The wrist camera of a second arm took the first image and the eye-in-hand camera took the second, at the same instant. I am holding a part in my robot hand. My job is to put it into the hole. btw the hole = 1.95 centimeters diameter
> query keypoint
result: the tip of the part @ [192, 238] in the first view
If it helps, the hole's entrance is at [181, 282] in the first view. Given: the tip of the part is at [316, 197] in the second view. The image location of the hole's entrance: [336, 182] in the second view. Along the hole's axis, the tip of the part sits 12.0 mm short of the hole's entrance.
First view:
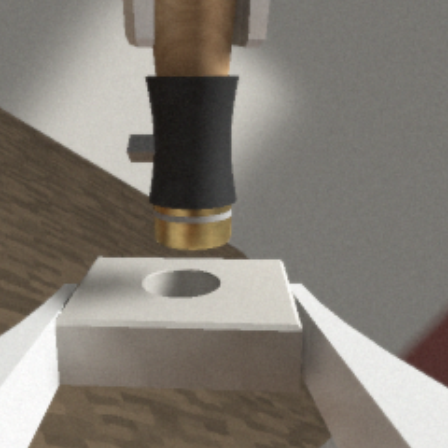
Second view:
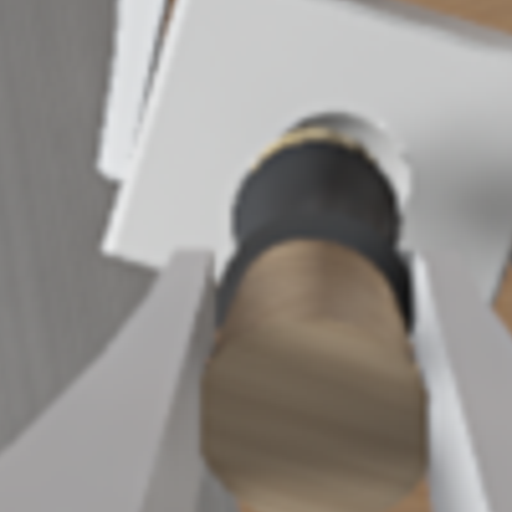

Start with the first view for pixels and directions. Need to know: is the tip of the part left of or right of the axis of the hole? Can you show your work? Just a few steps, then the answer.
Leading end at [192, 238], hole at [181, 282]
Gap along the axis ≈ 12.0 mm
Pushed straight in, it lands at [192, 283]
Its miss has a component of 11.7 px right
Scale that way ≈ 3.9 px/mm
Offset = 11.7 / 3.9 = 3.0 mm
=> Right
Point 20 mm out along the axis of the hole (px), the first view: [180, 206]
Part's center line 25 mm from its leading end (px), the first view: [192, 136]
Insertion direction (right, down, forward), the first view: [0.01, 0.95, 0.31]
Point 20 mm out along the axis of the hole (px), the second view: [338, 228]
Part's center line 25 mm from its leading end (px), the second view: [316, 263]
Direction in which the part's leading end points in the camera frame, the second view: [0.02, -0.25, 0.97]
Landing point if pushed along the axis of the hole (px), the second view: [316, 171]
